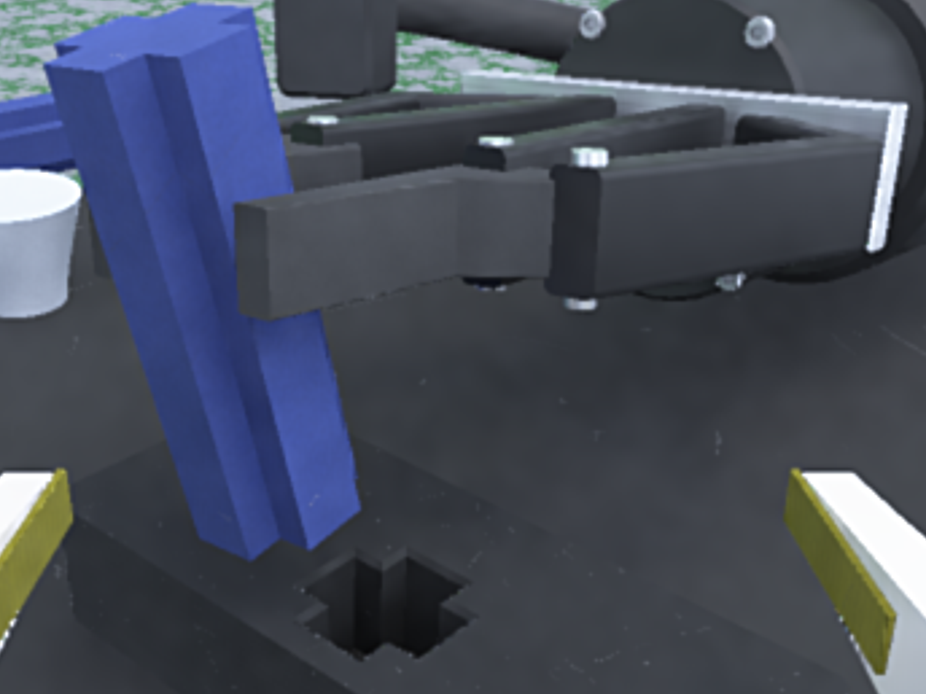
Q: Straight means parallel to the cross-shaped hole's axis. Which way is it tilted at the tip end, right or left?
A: right

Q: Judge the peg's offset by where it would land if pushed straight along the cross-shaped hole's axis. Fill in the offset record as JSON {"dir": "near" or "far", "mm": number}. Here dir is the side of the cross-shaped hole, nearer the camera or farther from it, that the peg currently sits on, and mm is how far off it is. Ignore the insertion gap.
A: {"dir": "far", "mm": 3.9}

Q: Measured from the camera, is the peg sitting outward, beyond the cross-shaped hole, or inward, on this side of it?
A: Outward

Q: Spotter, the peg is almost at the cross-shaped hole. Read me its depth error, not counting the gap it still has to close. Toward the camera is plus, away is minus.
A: -3.9 mm

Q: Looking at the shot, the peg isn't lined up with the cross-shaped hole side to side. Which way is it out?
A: Left

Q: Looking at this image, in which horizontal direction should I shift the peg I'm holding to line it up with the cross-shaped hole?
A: To the right.

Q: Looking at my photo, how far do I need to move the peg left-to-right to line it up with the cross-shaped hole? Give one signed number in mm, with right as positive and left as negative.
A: +15.3 mm
